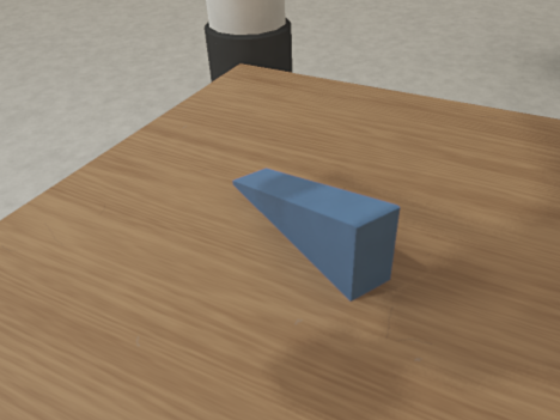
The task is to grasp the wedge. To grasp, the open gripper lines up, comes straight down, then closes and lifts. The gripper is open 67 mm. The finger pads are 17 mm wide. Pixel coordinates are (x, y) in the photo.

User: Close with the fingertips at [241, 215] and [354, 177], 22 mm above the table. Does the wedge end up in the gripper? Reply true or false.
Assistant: true
